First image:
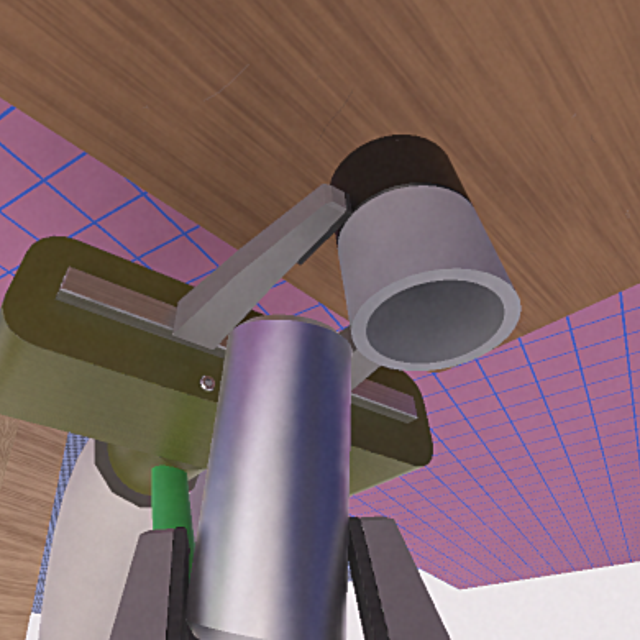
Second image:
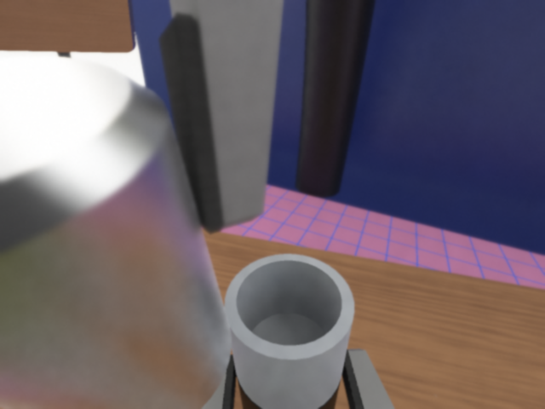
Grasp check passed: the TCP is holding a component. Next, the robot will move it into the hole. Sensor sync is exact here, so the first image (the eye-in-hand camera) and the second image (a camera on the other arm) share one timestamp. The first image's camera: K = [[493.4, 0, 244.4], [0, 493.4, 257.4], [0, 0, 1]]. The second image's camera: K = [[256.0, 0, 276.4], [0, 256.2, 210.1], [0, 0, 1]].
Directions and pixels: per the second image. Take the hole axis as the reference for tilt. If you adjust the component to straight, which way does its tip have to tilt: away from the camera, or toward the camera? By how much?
Toward the camera, 16 degrees
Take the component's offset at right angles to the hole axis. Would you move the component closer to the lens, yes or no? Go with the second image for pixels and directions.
No
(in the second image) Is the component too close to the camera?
Yes.
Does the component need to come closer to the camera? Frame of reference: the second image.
No.
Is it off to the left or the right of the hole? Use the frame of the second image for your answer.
left
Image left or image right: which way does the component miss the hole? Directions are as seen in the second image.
Image left
